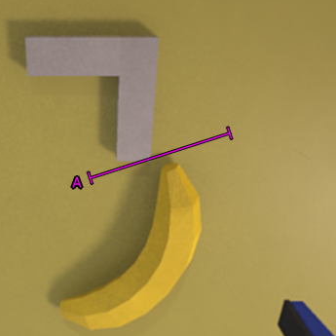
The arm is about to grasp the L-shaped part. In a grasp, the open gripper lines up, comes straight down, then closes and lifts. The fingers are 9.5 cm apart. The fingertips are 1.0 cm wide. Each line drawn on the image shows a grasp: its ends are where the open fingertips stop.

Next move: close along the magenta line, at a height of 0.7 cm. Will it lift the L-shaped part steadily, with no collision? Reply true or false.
false
